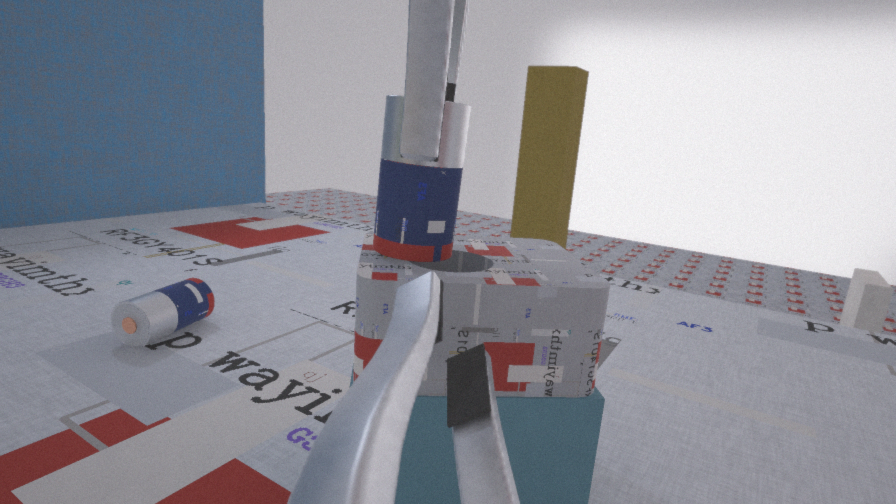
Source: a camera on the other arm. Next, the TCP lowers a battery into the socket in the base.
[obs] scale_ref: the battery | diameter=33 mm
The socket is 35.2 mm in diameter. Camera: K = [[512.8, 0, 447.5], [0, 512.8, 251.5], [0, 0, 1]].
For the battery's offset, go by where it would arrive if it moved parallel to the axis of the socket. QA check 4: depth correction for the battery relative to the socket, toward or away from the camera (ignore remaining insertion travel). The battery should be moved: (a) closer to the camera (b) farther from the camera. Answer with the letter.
a
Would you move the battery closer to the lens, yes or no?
Yes
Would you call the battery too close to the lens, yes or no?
No
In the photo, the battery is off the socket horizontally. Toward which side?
The left side
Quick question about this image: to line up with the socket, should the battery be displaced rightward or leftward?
It should be displaced rightward.
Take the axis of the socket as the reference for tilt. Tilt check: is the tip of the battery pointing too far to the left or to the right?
left
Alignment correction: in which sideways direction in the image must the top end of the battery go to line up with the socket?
Left
